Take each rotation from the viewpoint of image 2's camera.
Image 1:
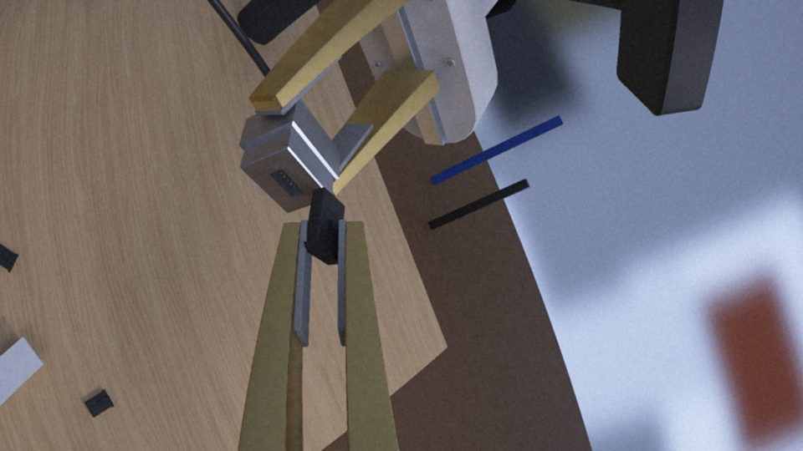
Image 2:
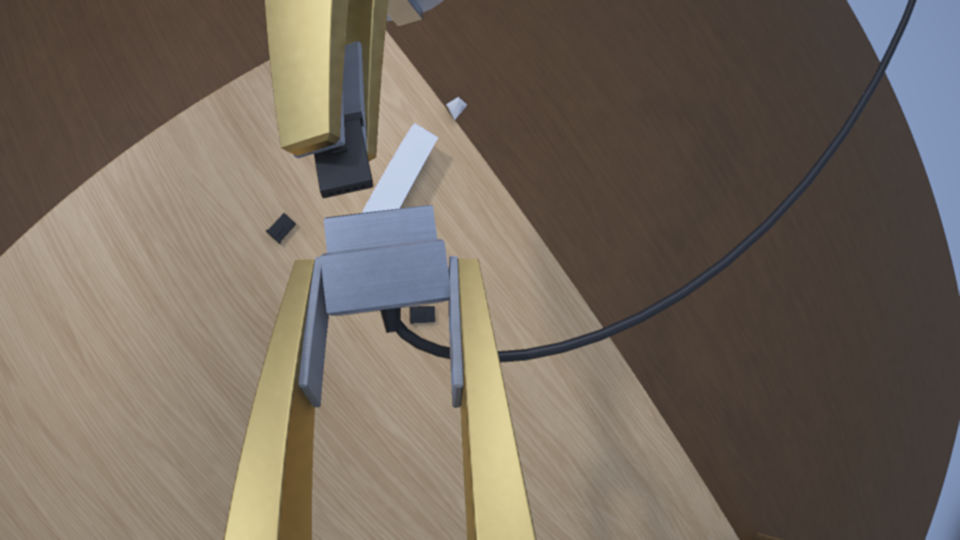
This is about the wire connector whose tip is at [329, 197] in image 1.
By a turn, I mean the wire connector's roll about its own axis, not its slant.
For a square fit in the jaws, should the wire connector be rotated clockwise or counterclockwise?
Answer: Counterclockwise
